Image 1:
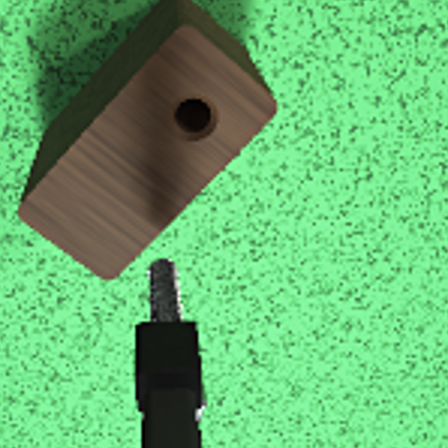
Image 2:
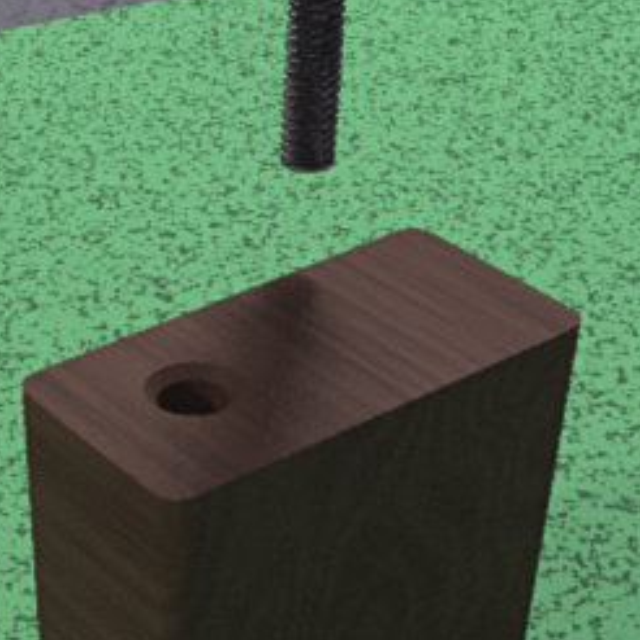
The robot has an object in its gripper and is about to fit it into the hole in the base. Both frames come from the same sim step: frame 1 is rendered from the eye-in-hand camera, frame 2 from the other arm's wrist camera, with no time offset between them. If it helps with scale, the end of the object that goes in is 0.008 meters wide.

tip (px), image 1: (162, 269)
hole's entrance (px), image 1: (193, 117)
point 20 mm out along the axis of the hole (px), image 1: (199, 146)
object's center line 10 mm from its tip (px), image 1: (164, 293)
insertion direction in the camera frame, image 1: [-0.08, -0.33, 0.94]
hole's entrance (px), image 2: (193, 388)
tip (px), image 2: (307, 164)
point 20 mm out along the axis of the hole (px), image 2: (194, 247)
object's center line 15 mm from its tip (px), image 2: (313, 53)
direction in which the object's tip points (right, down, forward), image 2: [0.01, 0.82, 0.58]
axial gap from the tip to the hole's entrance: 14 mm
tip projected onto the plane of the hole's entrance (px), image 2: (302, 258)
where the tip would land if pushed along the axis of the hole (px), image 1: (160, 242)
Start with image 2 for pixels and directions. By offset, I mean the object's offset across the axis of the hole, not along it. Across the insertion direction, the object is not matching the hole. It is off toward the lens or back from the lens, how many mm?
Back from the lens, 35 mm.
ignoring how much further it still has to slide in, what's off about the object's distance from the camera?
it's too far
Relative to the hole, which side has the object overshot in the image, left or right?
Right
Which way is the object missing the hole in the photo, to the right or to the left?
It's missing it to the right.
